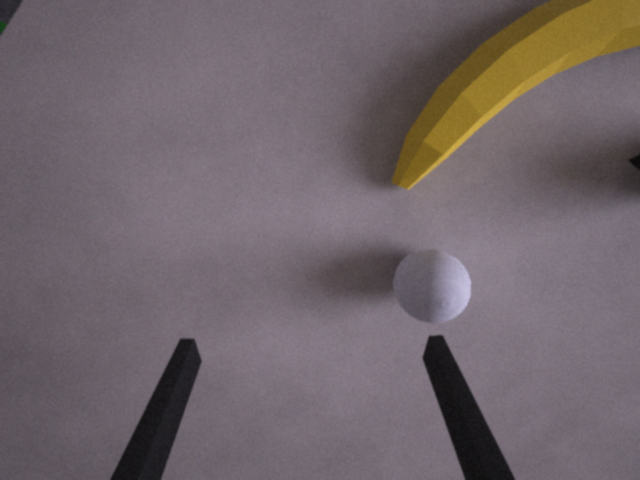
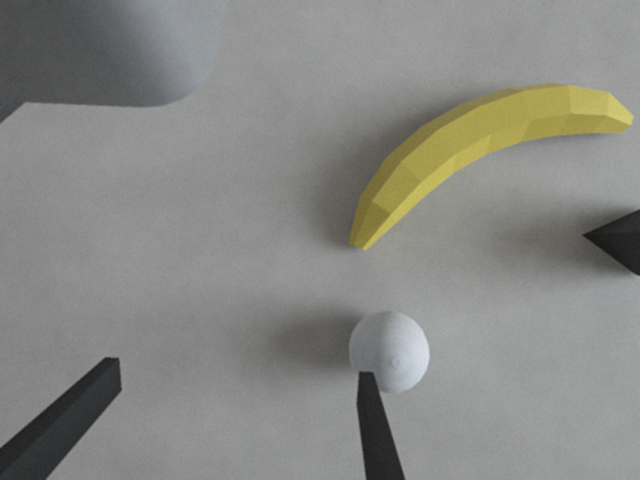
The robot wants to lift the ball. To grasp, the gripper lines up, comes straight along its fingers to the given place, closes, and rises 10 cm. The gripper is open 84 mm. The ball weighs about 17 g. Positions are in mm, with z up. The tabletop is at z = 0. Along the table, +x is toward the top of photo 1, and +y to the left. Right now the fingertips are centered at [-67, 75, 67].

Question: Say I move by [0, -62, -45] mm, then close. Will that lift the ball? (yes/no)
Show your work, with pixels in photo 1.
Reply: Open fingertips: [352, 291] and [514, 290]
Their height above the table: 22 mm
Way in: clear.
The fingers overlap it by 15 mm from their tips.
Width at the pads: 36 mm
Once gripped, the pads press on it about 10° from head-on.
Weight: about 17 g
Center of mass: [430, 285]
The pads can hold that.
Answer: yes
